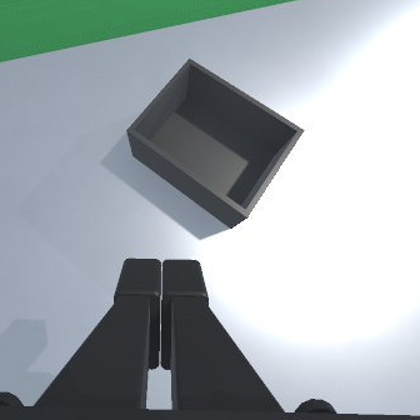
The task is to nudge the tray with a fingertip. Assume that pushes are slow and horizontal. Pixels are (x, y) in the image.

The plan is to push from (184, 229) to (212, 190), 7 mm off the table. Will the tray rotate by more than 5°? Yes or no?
Yes

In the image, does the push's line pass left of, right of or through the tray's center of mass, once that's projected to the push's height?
Right of it

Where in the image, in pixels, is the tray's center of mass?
(209, 146)

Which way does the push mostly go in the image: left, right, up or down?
up
